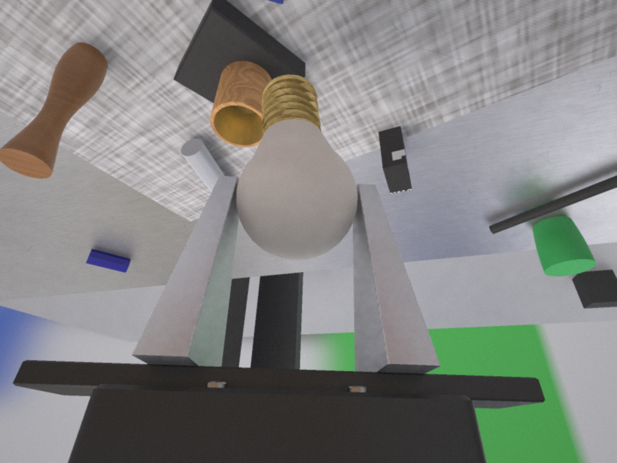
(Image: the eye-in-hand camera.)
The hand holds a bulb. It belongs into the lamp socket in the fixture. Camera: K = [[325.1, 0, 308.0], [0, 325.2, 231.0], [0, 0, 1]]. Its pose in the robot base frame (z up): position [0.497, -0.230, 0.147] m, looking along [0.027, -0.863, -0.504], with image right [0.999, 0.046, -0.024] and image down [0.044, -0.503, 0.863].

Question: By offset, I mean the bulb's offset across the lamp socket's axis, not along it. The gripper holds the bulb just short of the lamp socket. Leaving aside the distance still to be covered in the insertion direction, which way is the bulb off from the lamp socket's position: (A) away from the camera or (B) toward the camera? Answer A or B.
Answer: B

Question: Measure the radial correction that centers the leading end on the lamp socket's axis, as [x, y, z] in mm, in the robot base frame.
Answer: [-26.3, -22.0, 0.0]

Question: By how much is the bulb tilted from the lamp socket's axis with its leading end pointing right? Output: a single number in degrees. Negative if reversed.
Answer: -7

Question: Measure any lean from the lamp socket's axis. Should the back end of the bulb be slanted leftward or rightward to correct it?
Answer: It should be slanted leftward.

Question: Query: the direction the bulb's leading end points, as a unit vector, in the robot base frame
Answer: [-0.11, 0.10, -0.99]

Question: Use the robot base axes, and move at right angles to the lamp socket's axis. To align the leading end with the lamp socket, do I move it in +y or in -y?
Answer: -y

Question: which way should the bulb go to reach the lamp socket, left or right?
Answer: left

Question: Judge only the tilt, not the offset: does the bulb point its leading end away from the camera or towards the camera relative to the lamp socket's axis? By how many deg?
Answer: Towards, 4°

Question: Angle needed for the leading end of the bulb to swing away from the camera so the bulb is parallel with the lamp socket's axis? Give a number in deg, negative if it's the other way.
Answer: 4
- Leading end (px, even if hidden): (289, 96)
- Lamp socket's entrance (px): (239, 126)
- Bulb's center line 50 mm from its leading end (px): (296, 188)
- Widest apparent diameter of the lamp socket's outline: 53 px
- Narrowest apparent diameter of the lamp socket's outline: 38 px
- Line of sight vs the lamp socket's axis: 43°
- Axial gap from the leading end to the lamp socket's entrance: 3 mm
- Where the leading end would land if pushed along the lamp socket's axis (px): (289, 92)
